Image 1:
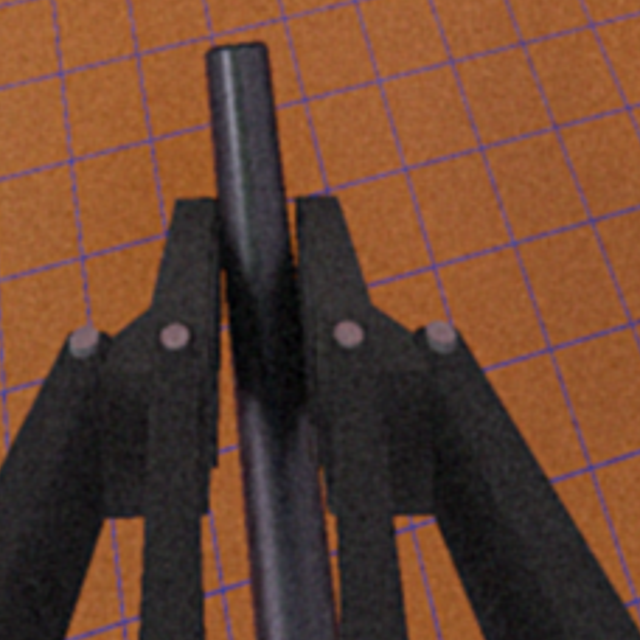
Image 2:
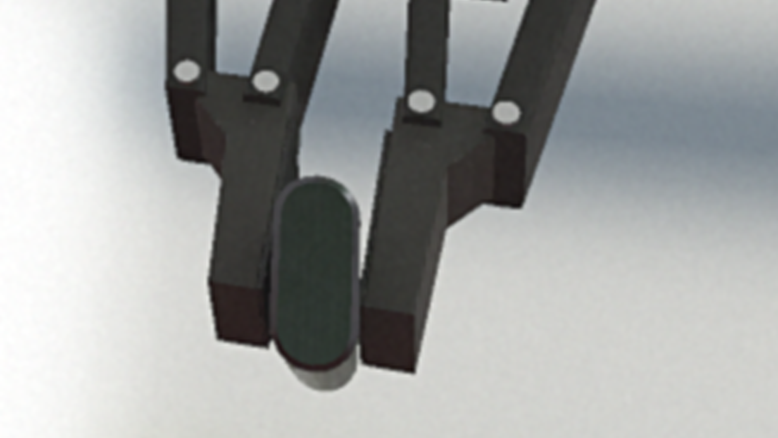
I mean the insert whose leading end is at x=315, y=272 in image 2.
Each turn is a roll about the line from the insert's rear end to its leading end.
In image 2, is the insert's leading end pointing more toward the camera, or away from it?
Toward
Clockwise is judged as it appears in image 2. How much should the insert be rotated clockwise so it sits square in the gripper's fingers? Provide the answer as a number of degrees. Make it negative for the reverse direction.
5
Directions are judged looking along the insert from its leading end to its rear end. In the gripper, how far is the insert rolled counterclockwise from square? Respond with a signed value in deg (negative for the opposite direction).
5
